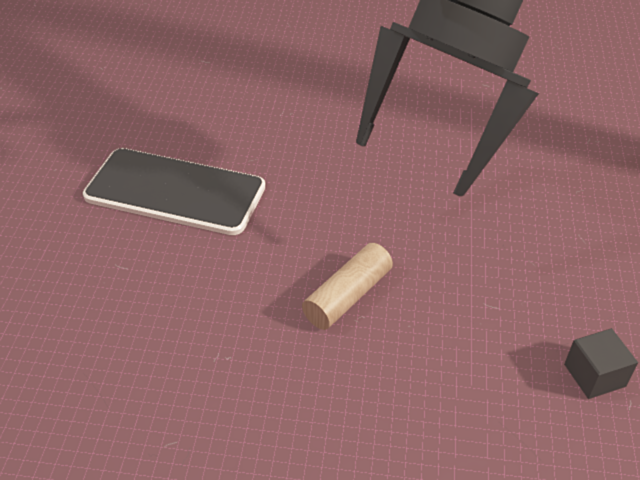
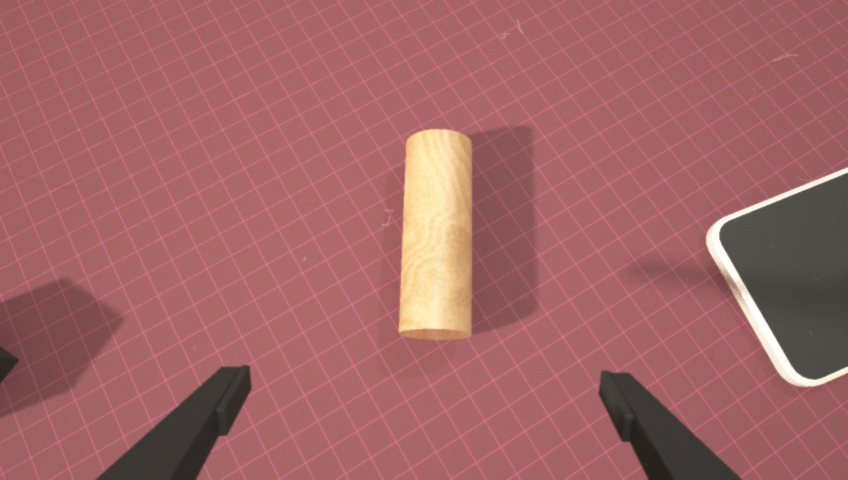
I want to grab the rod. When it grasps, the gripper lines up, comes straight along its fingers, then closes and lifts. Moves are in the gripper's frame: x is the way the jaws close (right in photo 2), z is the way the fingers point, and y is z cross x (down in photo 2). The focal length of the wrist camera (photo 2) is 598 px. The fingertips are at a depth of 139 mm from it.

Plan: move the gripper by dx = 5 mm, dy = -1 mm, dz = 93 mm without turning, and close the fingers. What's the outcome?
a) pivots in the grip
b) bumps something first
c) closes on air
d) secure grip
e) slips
d
